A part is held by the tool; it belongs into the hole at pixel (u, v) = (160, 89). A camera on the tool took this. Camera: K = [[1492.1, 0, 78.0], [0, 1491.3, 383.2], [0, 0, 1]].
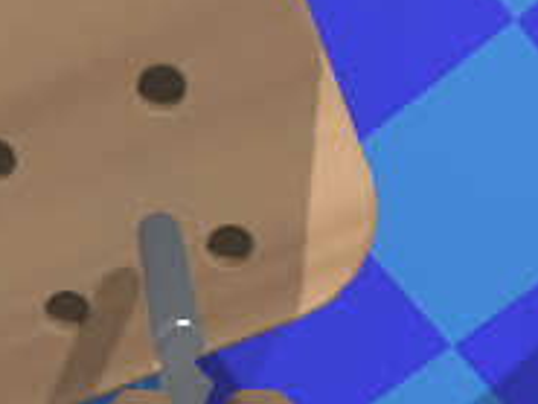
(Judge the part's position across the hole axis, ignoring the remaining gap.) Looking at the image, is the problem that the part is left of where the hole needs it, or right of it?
It's left of it.
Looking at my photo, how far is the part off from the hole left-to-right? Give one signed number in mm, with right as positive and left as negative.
-2.0 mm
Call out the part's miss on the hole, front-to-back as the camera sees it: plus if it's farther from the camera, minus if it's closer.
+12.2 mm
